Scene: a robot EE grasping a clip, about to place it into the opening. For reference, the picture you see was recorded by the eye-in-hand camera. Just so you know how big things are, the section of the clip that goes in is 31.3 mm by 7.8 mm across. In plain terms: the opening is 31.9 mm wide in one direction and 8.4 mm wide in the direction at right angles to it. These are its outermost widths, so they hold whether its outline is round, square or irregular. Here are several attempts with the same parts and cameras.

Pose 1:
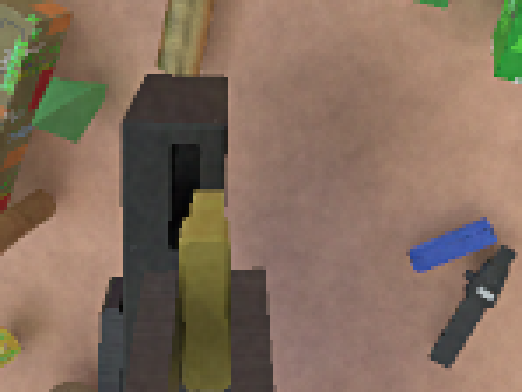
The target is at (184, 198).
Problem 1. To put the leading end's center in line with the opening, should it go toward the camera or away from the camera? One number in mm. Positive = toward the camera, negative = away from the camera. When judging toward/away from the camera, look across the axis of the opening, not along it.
5.3
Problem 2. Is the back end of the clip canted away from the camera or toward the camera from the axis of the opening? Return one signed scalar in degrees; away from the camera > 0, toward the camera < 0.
-2
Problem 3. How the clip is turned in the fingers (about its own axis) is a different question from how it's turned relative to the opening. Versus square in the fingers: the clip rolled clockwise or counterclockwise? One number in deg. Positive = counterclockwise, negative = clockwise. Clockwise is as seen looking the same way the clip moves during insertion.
0

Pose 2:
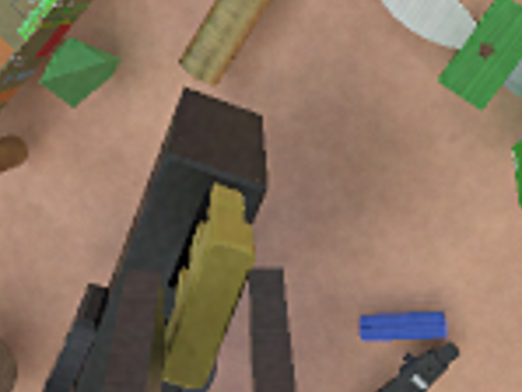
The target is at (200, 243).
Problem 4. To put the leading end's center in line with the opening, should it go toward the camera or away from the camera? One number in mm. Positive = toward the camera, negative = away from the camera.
-6.2
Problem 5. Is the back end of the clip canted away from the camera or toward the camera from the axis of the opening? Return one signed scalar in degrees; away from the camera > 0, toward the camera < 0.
-3
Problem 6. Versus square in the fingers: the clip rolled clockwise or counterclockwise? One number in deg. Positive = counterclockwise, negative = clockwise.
-21

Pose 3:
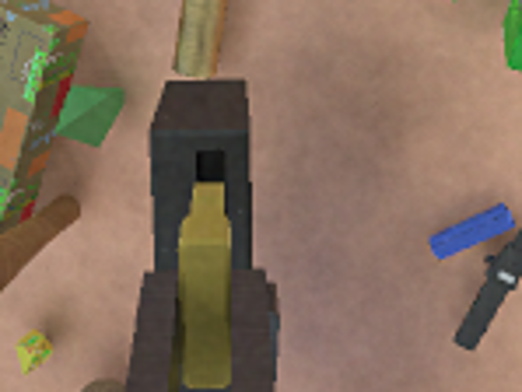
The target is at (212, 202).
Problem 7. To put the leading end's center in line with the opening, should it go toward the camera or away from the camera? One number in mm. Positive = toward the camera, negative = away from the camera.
0.0
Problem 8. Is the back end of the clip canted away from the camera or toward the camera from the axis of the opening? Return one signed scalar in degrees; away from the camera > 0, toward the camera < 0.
0
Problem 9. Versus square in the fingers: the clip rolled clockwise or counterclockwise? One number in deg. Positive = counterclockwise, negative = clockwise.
0

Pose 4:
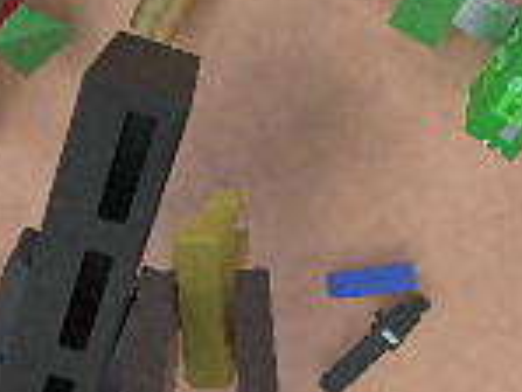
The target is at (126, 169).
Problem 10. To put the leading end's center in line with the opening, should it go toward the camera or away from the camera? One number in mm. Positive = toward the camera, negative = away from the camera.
11.2
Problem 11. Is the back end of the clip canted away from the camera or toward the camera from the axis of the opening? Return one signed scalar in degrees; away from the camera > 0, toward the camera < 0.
-1
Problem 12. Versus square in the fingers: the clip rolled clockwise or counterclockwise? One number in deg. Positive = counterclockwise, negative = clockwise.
4

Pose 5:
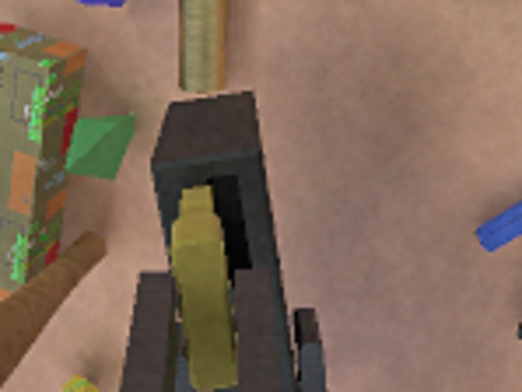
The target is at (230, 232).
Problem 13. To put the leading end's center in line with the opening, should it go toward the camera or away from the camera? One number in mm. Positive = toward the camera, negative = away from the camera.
1.5
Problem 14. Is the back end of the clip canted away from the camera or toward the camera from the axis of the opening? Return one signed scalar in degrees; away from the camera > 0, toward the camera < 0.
-1
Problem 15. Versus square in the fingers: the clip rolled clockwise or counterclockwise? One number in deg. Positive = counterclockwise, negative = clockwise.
6

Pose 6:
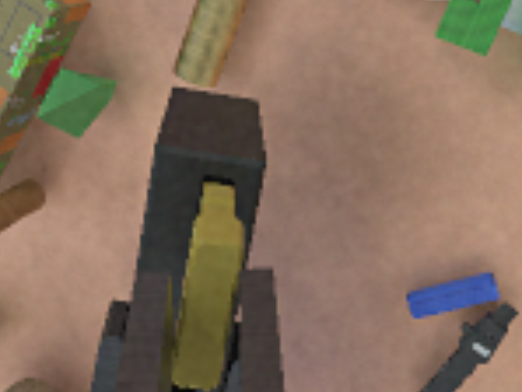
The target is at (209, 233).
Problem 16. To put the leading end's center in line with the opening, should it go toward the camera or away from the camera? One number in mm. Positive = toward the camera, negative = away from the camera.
0.0
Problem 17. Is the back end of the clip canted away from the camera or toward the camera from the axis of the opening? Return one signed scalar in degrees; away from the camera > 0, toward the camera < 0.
0
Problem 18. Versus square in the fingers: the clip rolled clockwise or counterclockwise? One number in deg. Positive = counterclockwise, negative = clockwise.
-11

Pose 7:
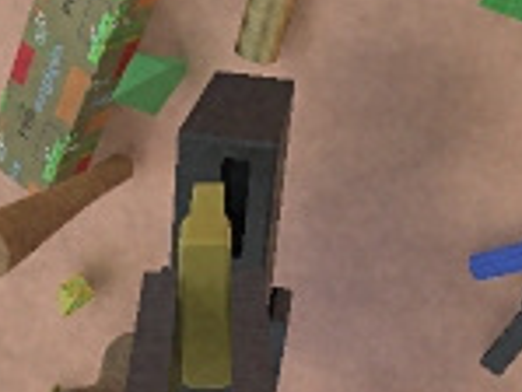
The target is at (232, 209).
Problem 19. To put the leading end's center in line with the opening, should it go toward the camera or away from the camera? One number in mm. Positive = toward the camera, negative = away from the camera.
-2.7
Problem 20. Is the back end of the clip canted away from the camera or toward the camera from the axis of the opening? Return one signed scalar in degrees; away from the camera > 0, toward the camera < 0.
-6
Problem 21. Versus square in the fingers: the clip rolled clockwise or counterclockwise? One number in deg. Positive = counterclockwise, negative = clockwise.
0
